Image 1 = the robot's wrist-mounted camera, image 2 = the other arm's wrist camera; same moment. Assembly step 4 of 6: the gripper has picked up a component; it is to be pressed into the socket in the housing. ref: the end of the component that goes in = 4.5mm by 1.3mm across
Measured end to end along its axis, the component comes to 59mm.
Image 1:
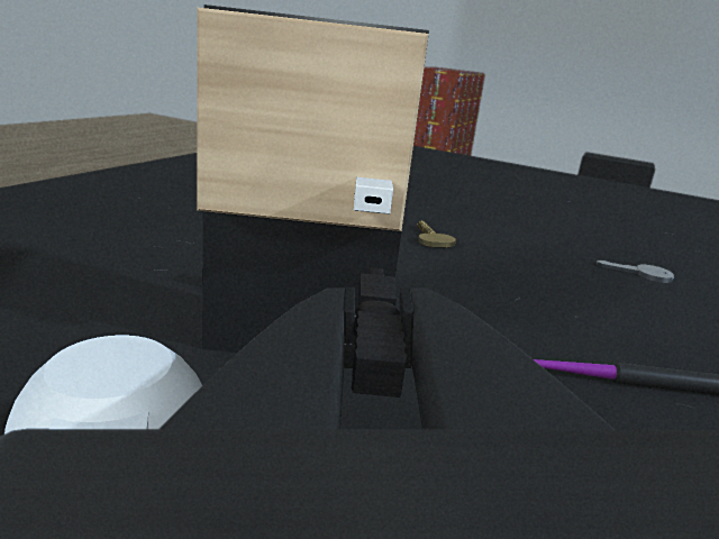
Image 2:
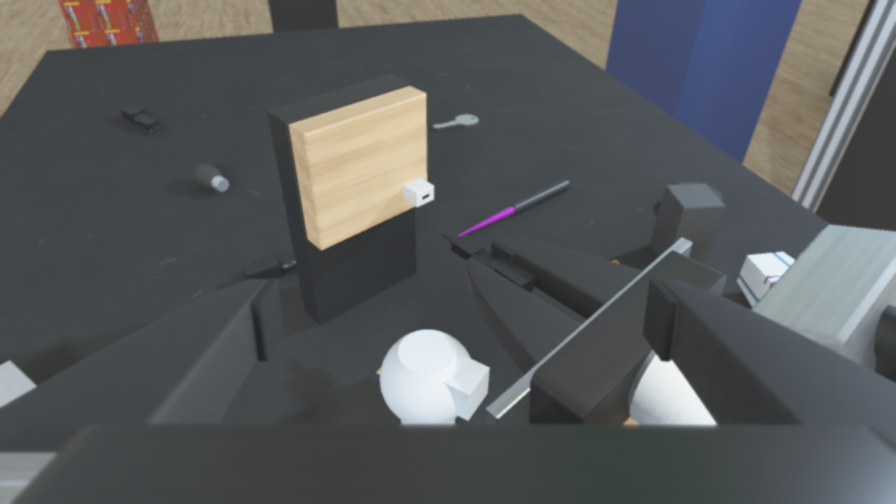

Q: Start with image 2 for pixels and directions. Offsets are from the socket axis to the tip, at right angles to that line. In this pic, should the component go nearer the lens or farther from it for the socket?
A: Nearer
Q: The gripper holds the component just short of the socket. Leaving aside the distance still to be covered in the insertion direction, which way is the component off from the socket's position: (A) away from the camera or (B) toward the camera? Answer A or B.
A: A
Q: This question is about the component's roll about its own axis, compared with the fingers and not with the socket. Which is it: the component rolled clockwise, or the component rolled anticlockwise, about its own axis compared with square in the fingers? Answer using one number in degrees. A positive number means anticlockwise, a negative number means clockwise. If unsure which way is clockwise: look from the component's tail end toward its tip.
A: -5.9
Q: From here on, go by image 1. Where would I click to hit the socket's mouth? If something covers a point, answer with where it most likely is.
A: (373, 200)
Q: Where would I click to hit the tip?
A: (376, 269)
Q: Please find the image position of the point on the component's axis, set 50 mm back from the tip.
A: (378, 356)
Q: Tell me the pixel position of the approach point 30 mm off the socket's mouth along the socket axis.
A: (375, 230)
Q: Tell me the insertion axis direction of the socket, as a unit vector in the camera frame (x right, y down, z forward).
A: [0.00, -0.36, 0.93]
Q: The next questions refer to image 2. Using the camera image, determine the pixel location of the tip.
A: (443, 232)
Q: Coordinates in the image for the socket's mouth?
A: (425, 196)
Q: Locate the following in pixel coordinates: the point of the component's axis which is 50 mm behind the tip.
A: (513, 279)
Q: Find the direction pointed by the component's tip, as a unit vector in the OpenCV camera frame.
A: [-0.67, -0.46, 0.59]
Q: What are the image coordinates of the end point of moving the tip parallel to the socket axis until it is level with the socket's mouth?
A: (430, 223)
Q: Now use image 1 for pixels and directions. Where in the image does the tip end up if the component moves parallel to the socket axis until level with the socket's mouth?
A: (375, 256)
